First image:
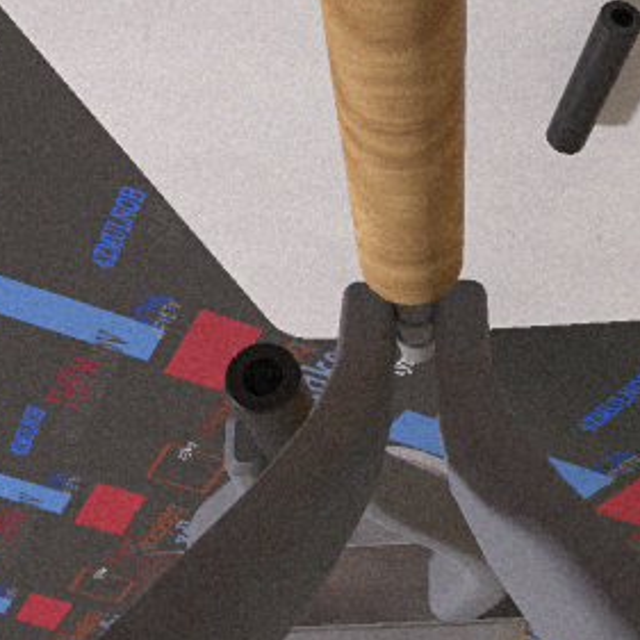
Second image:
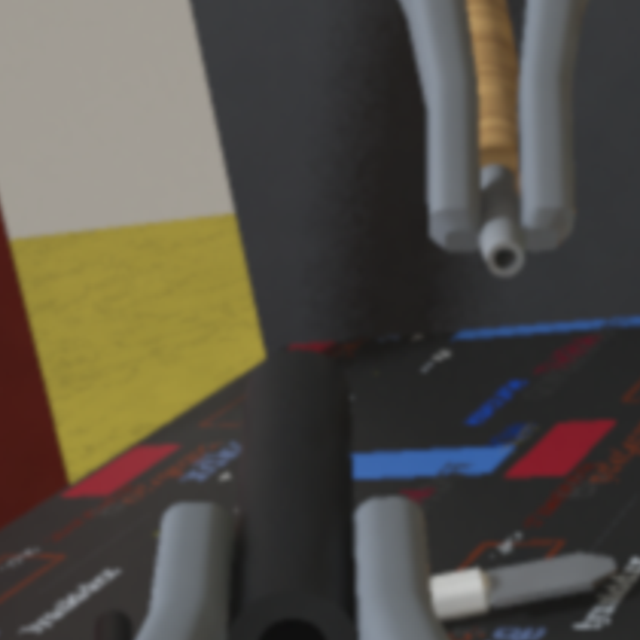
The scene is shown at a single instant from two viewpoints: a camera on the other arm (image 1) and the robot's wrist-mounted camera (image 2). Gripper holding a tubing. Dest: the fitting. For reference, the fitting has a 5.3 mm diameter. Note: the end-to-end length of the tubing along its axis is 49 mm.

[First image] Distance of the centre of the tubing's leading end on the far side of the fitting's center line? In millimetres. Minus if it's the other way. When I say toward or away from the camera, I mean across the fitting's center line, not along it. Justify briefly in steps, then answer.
The first image: leading end at (262, 377), fitting at (417, 347)
The second image: leading end at (298, 395), fitting at (505, 258)
Let g be the gap along the axis, d the offset away from the first image's camera, and s the offset to the right in the first image
s ≈ -20.6 mm
In the first image it looks 2.6 mm out along the axis: 0.35 g - 0.92 d - 0.15 s = 2.6
In the second image it looks 10.9 mm out along the axis: 0.35 g + 0.88 d + 0.32 s = 10.9
Solving: g = 24.9 mm, d = 10.0 mm
=> +10.0
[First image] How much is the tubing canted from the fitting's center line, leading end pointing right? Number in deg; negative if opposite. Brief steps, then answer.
Leading end at (262, 377)
20 mm back along its center line: (283, 418)
If it were straight, that would be at (278, 420)
The difference has a component of 5.7 px right
At about 6.63 px/mm, that's 5.7 / 6.63 = 0.9 mm
Its tail end leans asin(0.9 / 20) = 3° that way, so its leading end points left
=> -3
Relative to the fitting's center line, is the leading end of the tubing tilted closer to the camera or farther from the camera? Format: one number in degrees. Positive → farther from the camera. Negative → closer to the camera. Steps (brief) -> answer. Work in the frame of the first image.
Leading end at (262, 377)
20 mm back along its center line: (283, 418)
If it were straight, that would be at (278, 420)
The difference has a component of 0.7 px farther from the camera
At about 6.21 px/mm, that's 0.7 / 6.21 = 0.1 mm
Its tail end leans asin(0.1 / 20) = 0° that way
=> 0
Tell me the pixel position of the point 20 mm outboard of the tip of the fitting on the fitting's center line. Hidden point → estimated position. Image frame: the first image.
(421, 398)
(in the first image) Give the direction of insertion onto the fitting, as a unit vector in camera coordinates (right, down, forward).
[0.03, -0.40, -0.92]
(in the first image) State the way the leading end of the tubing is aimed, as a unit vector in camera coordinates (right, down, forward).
[-0.01, -0.39, -0.92]
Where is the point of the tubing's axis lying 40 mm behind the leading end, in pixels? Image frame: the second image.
(293, 593)
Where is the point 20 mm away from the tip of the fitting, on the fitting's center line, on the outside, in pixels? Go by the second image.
(513, 325)
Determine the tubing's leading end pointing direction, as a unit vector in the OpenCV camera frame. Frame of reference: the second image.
[-0.03, -0.46, 0.89]
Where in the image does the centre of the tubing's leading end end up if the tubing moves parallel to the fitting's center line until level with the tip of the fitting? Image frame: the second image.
(309, 306)
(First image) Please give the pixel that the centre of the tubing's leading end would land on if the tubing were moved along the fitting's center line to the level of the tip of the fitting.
(238, 310)
